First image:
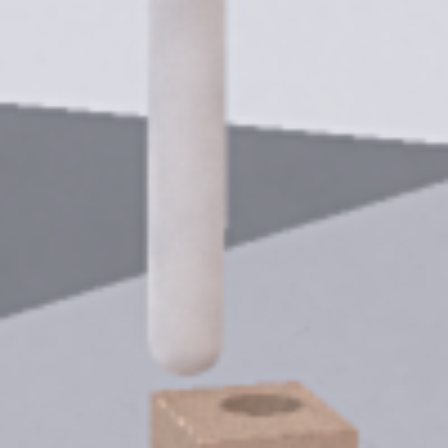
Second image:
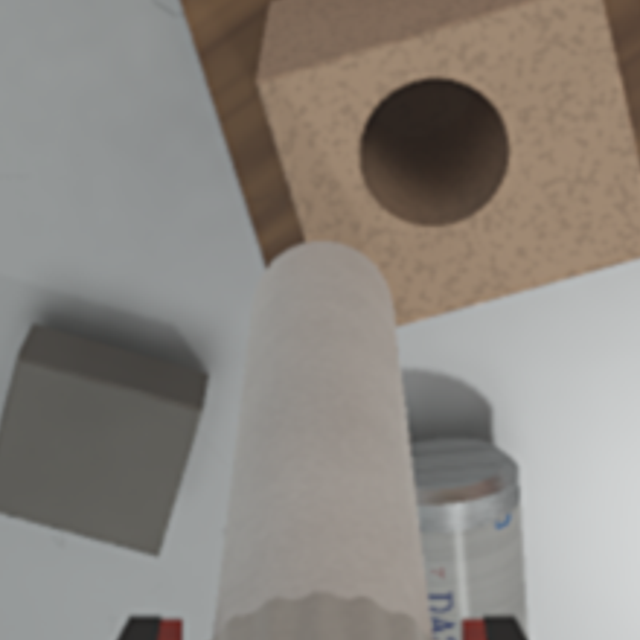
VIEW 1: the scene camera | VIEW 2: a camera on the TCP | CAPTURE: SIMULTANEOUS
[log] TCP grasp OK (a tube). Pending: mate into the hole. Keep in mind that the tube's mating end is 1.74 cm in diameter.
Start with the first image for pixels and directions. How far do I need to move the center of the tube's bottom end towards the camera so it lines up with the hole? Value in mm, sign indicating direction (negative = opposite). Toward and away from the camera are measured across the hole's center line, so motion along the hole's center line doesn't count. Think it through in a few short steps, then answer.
The first image: tip at (186, 374), hole at (260, 404)
The second image: tip at (322, 291), hole at (434, 153)
Let g be the gap along the axis, d the offset away from the first image's camera, and s the offset to the right in the first image
s ≈ -16.7 mm
In the first image it looks 7.0 mm out along the axis: 0.97 g + 0.26 d = 7.0
In the second image it looks -18.0 mm across the axis (right is positive): -0.97 d + 0.25 s = -18.0
Solving: g = 3.4 mm, d = 14.3 mm
=> 14.3
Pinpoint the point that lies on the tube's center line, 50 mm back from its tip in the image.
(186, 159)
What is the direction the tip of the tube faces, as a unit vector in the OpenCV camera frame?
[0.04, 0.96, 0.29]
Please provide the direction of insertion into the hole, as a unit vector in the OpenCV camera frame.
[0.04, 0.96, 0.29]
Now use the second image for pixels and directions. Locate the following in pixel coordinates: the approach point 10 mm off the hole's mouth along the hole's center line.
(439, 172)
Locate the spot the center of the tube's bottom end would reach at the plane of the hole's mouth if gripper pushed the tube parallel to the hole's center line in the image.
(322, 283)
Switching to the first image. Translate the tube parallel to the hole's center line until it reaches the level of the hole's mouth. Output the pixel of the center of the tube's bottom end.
(186, 389)
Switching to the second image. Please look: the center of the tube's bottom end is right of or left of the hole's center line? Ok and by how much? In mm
left, 15.9 mm
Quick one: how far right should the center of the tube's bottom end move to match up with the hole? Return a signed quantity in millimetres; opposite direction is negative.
15.9
